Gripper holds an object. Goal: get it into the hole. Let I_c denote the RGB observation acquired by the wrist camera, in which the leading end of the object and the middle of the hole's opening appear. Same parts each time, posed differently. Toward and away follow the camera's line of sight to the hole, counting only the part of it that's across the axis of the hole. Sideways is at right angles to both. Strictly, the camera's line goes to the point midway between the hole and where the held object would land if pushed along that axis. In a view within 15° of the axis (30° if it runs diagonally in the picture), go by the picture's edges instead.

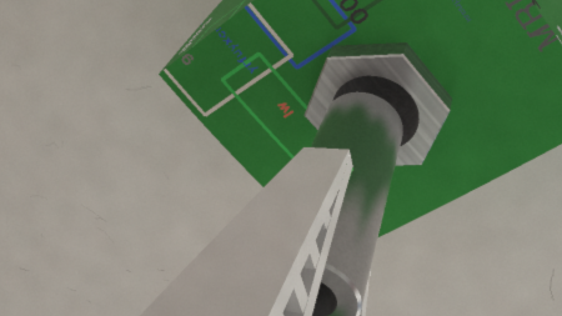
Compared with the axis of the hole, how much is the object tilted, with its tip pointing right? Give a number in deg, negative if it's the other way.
1
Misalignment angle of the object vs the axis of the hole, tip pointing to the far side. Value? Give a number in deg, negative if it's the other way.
1
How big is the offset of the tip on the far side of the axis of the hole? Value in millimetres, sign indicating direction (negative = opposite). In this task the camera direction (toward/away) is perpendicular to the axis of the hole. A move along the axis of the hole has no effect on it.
0.8
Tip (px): (363, 126)
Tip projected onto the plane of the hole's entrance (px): (367, 115)

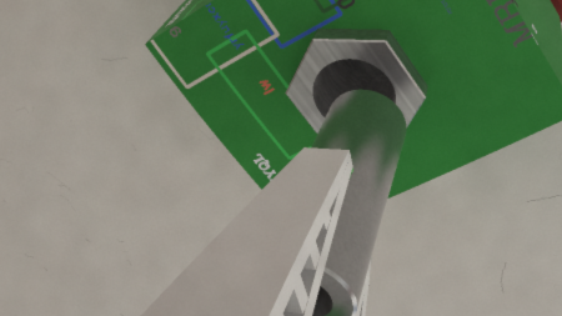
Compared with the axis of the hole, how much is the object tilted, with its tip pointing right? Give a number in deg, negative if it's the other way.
4
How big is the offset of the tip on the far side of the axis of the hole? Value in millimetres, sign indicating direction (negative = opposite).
-2.4
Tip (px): (367, 124)
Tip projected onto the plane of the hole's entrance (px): (375, 94)

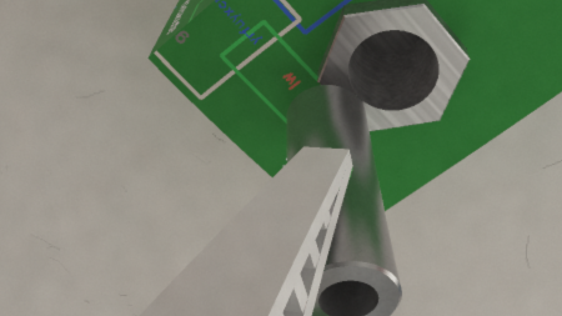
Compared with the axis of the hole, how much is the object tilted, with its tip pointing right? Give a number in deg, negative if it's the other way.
-4
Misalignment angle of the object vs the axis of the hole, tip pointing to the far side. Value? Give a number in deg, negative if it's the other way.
-3
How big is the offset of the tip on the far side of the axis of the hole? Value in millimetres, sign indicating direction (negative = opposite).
9.1
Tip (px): (326, 119)
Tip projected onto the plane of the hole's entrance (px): (326, 108)

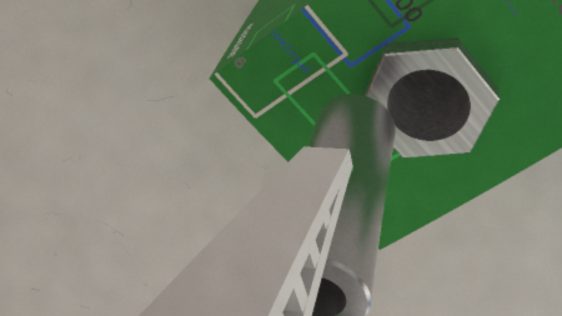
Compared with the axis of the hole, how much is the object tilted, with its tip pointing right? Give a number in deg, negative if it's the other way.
1
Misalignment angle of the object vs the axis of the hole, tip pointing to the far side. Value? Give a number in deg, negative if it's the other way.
1
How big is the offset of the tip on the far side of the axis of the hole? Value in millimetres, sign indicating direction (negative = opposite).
-0.5
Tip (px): (355, 128)
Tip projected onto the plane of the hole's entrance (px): (363, 94)

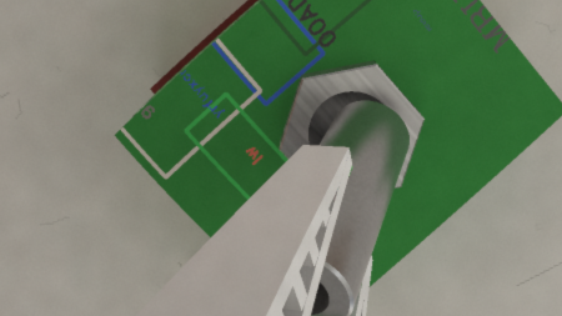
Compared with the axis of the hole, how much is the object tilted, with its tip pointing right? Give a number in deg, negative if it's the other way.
24
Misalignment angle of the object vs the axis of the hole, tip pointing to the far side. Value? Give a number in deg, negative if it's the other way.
-10
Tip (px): (370, 136)
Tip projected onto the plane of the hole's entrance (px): (368, 131)

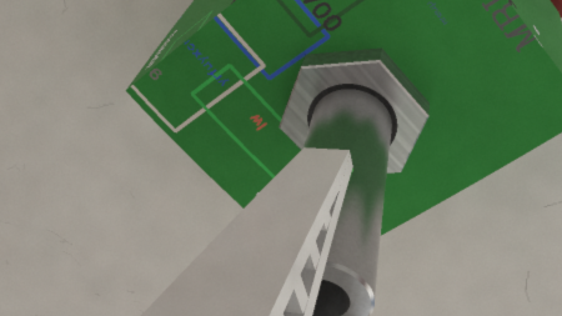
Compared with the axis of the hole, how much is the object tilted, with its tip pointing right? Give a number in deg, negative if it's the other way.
0
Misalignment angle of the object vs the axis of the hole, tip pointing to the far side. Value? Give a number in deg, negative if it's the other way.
0
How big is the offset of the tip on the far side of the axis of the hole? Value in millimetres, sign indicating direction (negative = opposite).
0.0
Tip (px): (352, 123)
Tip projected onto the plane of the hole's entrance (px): (352, 123)

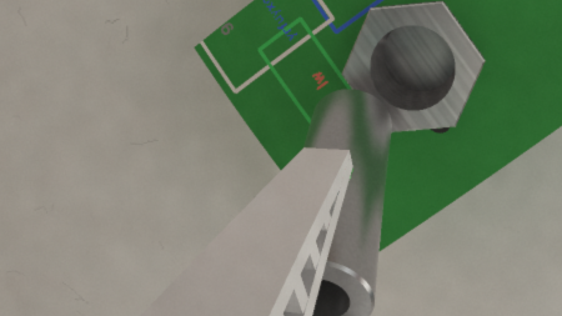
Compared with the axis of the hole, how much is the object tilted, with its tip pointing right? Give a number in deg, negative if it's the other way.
-1
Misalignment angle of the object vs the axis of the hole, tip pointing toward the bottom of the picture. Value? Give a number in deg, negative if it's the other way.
-22
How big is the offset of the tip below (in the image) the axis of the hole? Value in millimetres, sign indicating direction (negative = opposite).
10.5
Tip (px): (352, 123)
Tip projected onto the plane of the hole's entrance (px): (360, 112)

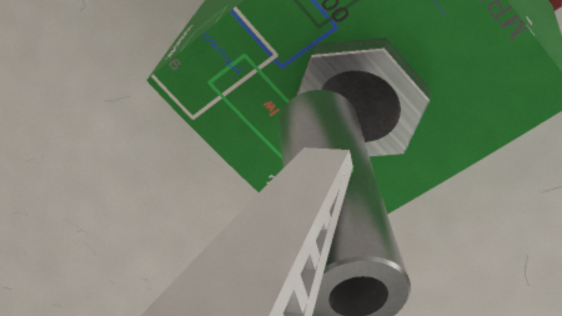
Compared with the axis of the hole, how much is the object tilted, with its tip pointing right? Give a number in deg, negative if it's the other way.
-15
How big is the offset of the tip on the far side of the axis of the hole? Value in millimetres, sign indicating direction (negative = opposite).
-1.8
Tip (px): (318, 124)
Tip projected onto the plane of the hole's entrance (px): (327, 92)
